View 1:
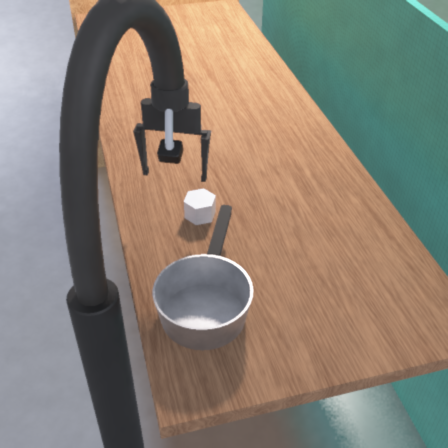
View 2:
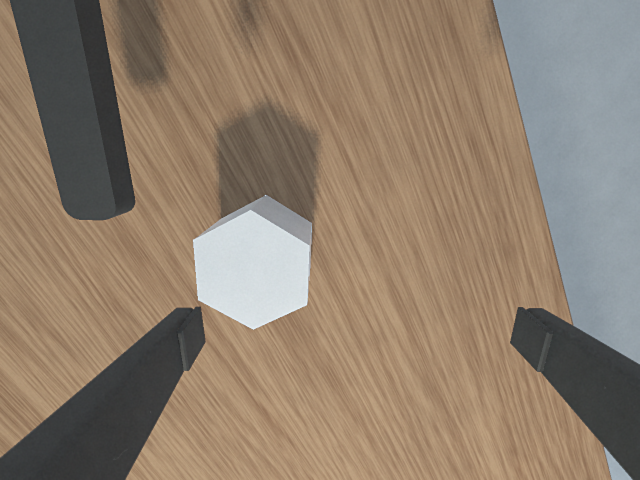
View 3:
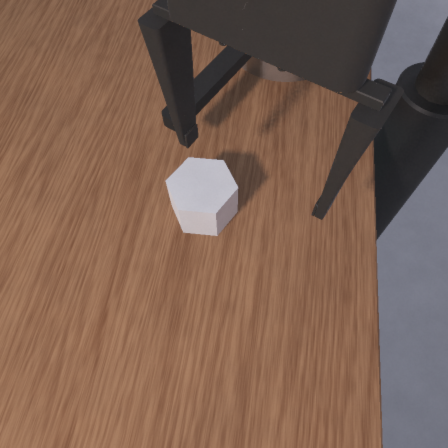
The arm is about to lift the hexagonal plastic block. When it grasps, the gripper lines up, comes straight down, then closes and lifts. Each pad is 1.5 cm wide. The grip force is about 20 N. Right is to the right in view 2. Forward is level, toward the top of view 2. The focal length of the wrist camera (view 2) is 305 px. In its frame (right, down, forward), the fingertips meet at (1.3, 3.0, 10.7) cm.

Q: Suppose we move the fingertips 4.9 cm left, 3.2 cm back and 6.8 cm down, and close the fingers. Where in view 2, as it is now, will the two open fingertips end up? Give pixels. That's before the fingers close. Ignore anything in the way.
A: (170, 305) and (352, 305)

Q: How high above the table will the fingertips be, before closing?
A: 2.5 cm

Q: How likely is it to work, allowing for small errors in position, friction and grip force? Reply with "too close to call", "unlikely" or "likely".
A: unlikely
